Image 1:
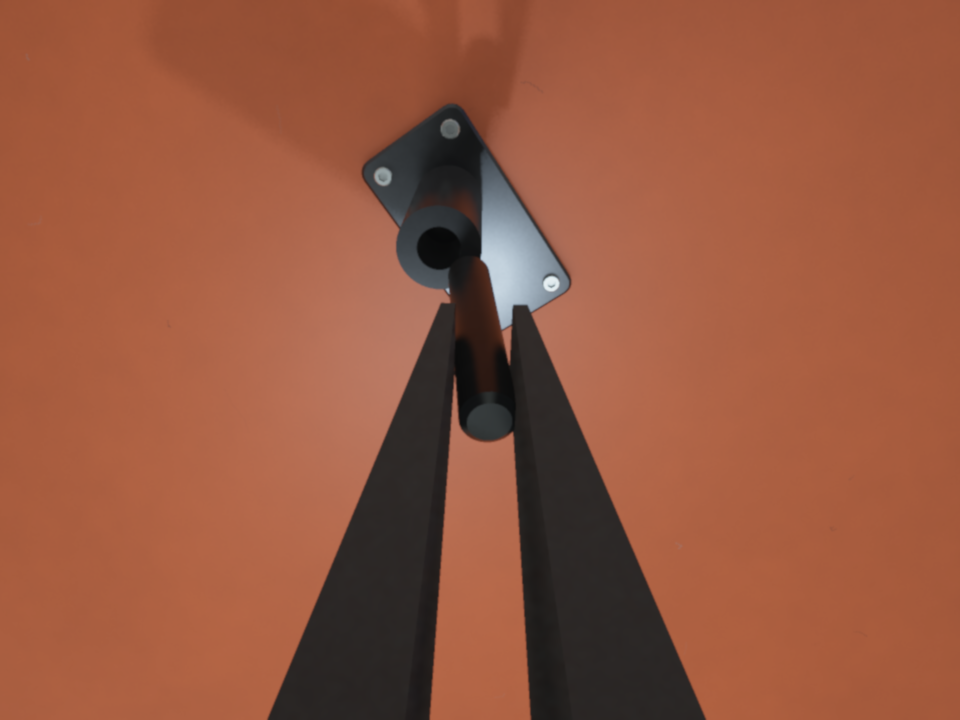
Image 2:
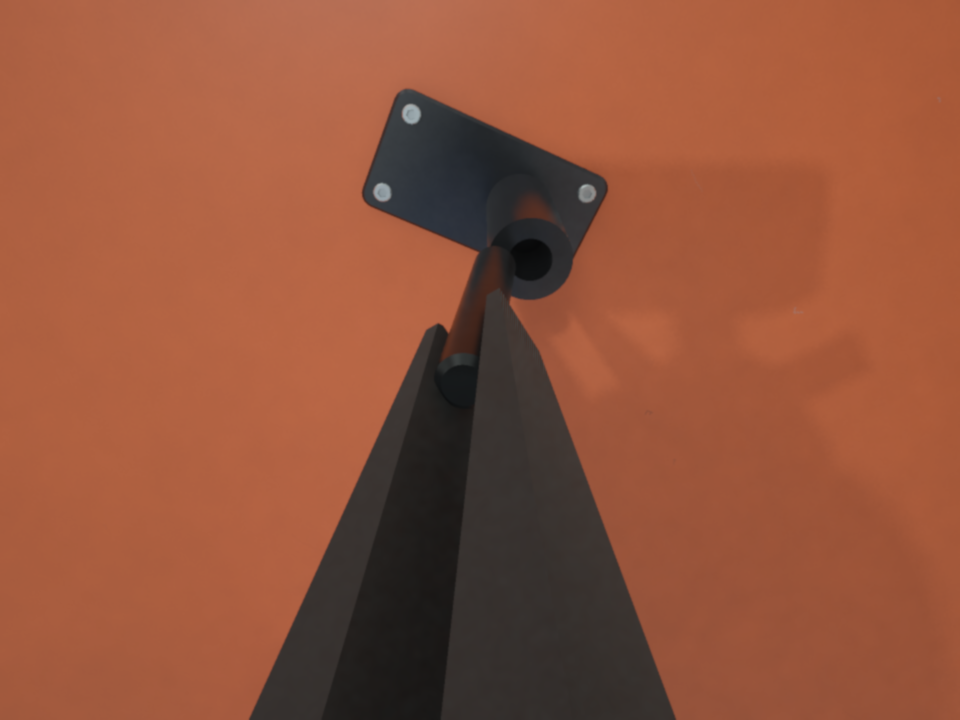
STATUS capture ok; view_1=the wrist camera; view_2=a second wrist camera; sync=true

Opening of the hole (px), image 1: (438, 248)
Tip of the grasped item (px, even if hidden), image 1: (468, 273)
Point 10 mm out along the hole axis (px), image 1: (436, 263)
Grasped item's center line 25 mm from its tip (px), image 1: (476, 327)
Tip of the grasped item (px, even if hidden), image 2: (495, 264)
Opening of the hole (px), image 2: (530, 260)
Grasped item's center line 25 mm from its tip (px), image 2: (484, 308)
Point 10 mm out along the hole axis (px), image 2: (533, 275)
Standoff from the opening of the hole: 4 mm
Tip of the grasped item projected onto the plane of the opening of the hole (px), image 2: (494, 259)
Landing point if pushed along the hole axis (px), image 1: (468, 267)

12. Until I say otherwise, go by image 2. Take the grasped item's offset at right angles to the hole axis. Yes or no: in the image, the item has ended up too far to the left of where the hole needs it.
Yes

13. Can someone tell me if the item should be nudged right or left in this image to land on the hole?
It should be nudged right.

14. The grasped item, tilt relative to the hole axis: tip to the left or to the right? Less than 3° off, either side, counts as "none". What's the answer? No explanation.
Right

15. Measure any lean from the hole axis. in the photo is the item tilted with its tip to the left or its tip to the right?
right

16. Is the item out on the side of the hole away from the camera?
No

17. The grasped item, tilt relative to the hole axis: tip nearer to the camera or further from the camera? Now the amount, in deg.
2° further

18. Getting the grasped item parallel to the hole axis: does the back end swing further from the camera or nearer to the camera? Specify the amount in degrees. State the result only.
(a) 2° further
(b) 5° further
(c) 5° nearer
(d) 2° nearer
a

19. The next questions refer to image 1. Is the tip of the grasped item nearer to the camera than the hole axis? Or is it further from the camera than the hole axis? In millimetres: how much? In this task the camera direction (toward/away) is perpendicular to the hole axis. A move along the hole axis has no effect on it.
3 mm further

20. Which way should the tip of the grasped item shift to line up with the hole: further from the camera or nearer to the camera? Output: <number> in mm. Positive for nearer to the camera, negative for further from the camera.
3
